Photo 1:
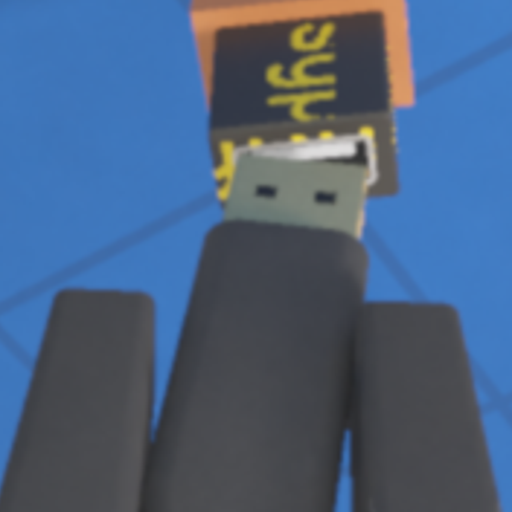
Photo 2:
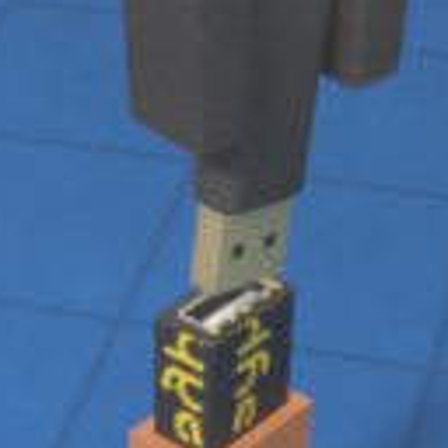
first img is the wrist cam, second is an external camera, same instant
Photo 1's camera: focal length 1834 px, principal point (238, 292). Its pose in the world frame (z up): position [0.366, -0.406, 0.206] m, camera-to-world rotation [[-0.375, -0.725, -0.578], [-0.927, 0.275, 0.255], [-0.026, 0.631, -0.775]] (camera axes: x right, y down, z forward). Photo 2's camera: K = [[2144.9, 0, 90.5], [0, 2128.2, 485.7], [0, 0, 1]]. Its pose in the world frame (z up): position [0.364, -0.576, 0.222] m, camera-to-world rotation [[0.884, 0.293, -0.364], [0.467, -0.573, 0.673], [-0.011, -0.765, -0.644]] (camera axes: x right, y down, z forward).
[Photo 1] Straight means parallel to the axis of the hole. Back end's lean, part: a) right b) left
b

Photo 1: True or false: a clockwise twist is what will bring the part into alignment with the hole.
False

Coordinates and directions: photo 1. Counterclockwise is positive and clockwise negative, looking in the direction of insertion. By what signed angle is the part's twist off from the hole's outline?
-10°

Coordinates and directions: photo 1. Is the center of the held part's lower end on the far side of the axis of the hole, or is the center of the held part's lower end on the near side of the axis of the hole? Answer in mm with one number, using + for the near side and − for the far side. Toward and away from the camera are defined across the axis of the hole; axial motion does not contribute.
1.5

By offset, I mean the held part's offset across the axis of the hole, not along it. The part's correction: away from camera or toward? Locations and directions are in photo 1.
Away from the camera.
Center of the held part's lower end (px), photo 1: (301, 178)
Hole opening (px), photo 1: (304, 165)
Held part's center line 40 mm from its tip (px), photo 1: (241, 484)
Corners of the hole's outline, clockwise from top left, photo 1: (236, 151), (366, 138), (371, 179), (243, 192)
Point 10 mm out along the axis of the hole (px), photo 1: (304, 229)
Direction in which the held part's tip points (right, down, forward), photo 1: [0.14, -0.63, 0.77]
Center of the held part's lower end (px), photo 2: (236, 277)
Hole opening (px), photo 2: (225, 300)
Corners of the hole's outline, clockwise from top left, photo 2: (180, 314), (241, 273), (270, 286), (209, 328)
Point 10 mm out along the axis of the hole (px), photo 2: (228, 234)
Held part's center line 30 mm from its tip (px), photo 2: (265, 58)
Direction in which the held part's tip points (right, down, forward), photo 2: [-0.07, 0.81, 0.58]
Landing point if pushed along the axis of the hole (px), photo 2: (235, 304)
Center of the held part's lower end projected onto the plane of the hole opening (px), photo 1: (301, 152)
